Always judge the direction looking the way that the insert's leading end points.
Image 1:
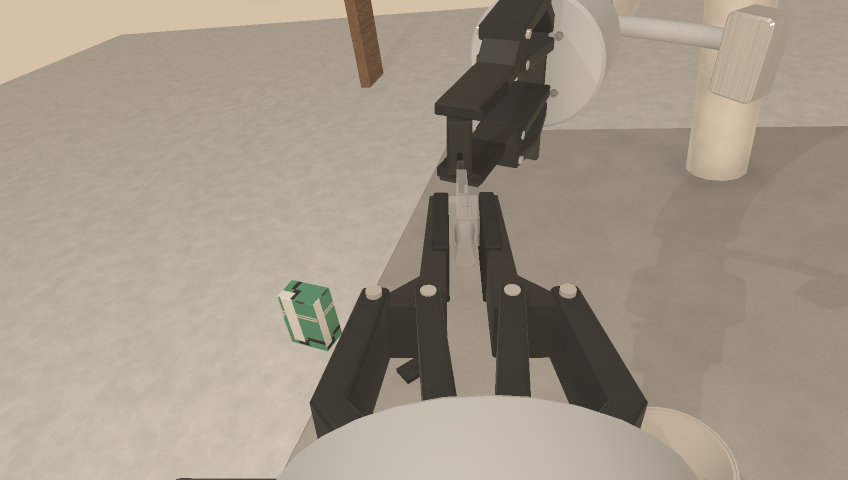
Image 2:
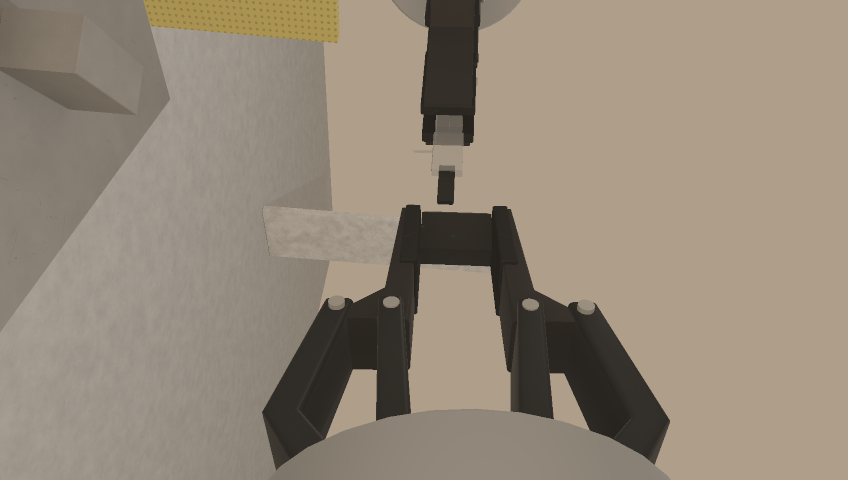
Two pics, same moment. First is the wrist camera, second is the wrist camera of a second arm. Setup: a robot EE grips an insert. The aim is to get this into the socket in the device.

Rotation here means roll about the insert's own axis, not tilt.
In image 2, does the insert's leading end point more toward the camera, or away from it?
Toward
